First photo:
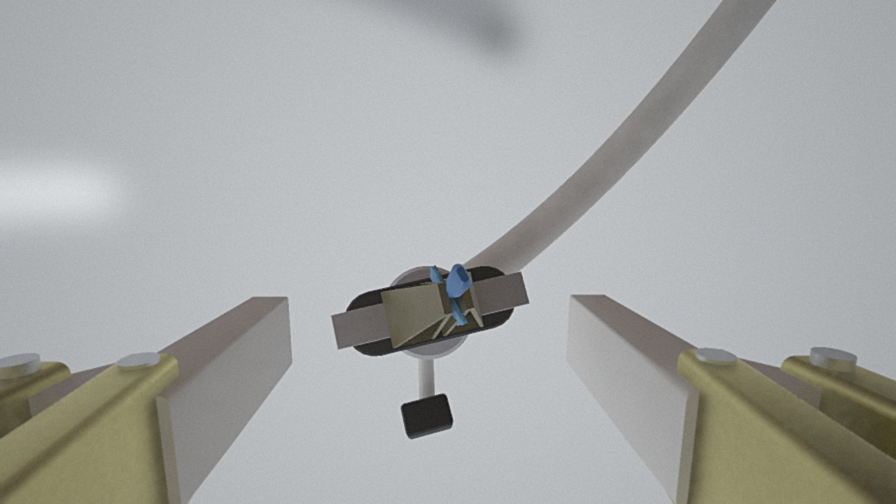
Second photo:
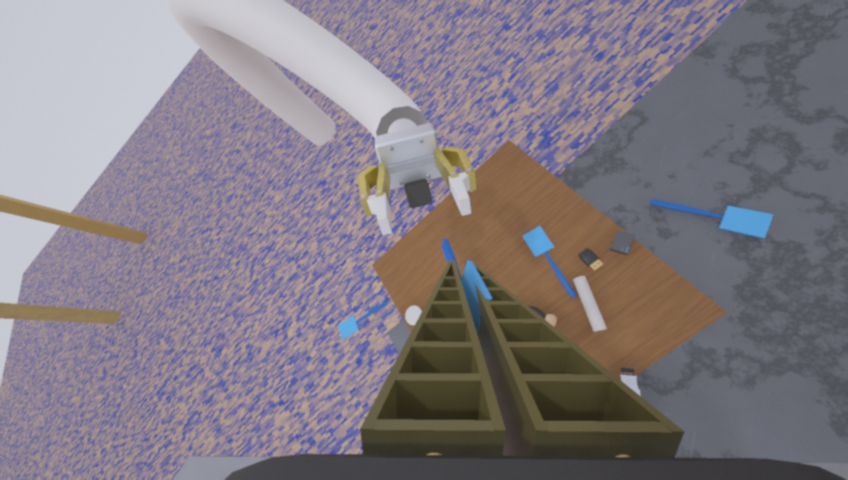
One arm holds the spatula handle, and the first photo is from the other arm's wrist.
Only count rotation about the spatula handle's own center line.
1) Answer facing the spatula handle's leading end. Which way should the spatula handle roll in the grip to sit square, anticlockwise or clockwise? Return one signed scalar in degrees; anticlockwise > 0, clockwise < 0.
-16

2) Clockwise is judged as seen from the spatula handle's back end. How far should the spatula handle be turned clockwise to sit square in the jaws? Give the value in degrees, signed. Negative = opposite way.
-16

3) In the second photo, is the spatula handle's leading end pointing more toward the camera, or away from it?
away

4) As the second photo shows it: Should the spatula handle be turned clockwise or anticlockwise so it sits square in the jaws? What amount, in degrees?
16 degrees anticlockwise

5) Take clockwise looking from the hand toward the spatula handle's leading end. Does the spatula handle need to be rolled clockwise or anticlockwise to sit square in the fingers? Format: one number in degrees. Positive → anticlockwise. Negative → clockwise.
16
